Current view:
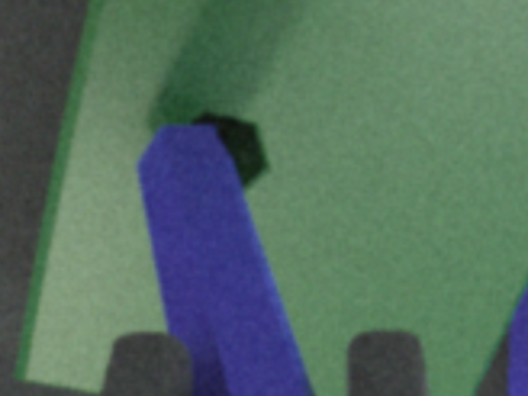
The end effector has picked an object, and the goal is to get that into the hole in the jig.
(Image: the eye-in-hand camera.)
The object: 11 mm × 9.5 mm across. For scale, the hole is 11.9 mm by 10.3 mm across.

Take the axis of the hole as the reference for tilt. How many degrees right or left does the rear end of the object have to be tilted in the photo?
7° left.
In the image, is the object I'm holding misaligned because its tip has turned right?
No
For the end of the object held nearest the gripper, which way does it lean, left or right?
right
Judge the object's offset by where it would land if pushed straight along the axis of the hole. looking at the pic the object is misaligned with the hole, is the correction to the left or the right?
to the right
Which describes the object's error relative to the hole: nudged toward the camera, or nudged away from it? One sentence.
It's nudged toward the camera.
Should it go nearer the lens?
No
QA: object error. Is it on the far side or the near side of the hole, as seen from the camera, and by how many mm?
Near side, 1.8 mm
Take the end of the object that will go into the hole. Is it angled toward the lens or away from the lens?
Toward the lens
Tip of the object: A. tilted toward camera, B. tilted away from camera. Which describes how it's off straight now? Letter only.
A
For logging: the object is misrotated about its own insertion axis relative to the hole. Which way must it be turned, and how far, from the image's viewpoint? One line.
clockwise 11 degrees
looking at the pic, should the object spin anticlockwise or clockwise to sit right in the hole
clockwise
